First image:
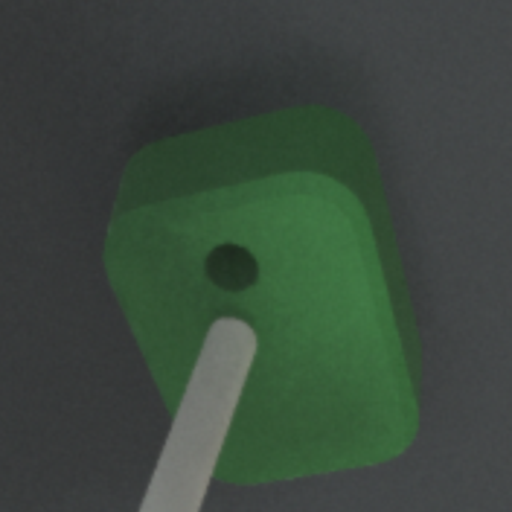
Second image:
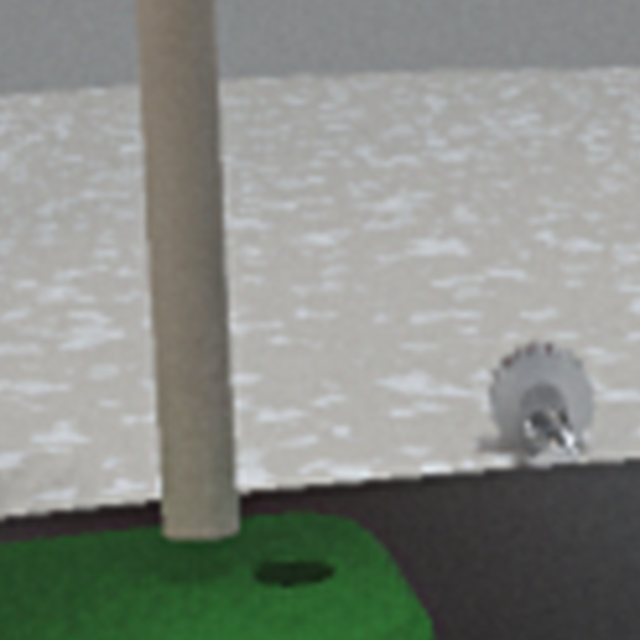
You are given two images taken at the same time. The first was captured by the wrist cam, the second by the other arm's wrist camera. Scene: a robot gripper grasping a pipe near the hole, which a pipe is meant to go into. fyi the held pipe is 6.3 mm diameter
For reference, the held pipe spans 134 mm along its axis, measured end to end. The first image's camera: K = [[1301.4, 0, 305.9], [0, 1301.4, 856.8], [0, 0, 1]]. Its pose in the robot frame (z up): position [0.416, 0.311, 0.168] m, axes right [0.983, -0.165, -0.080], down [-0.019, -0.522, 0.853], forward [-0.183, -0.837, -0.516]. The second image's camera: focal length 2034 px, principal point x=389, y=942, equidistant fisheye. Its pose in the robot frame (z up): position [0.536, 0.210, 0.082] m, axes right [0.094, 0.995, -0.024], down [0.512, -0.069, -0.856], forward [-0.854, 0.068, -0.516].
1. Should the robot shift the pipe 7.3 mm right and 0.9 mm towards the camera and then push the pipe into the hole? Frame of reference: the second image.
No. Tilt the pipe's back end 7.7° towards the camera, pivoting on its tip. Then make that move, and slide it straight in.
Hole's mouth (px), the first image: x=231, y=269
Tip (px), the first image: x=232, y=339
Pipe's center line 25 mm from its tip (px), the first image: x=181, y=476
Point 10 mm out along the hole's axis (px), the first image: x=222, y=321
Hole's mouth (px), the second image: x=293, y=570
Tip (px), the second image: x=201, y=531
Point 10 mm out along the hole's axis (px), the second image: x=288, y=455
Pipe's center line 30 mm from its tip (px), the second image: x=182, y=165
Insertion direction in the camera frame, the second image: [0.02, 0.86, 0.52]
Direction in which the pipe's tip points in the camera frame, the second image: [0.03, 0.92, 0.40]
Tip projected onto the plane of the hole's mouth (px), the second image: x=204, y=572
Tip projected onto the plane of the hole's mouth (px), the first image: x=235, y=321
